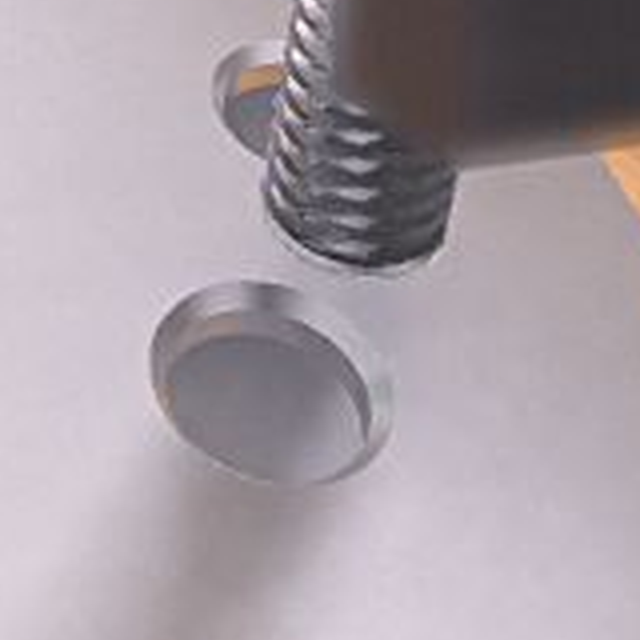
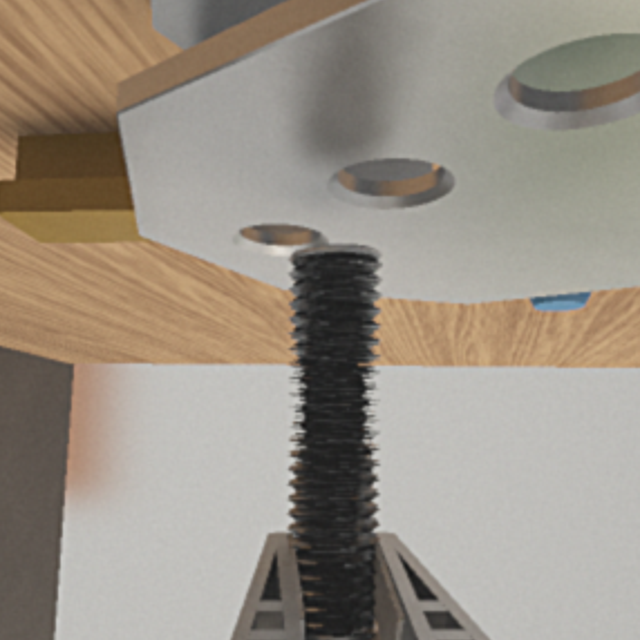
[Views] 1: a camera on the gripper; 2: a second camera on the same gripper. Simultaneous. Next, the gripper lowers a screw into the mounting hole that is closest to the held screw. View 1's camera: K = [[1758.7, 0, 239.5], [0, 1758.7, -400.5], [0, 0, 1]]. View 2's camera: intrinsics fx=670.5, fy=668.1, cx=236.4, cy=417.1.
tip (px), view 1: (351, 217)
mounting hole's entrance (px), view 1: (273, 377)
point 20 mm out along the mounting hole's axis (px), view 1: (319, 224)
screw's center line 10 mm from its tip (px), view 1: (367, 137)
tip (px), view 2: (335, 254)
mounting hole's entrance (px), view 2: (389, 186)
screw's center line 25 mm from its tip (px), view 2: (334, 371)
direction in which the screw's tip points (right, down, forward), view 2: [0.01, -1.00, -0.02]
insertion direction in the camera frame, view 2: [0.06, -1.00, 0.05]
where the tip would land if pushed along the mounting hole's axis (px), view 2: (338, 199)
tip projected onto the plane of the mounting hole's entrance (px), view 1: (324, 304)
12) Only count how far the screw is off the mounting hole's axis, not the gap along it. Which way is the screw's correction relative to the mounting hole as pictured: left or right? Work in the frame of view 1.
Left
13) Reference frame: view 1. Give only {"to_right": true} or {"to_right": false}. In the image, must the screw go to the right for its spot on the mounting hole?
{"to_right": false}
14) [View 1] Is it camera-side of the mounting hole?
No.
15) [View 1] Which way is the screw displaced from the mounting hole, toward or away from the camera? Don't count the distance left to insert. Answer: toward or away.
away
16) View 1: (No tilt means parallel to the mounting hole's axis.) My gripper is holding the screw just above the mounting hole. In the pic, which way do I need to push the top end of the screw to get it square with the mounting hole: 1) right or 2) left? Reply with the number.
1
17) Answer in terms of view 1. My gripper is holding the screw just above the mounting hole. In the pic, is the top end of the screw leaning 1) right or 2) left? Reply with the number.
2
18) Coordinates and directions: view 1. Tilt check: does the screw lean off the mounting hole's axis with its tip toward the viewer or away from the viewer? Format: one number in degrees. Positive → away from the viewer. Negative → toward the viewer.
-1.8
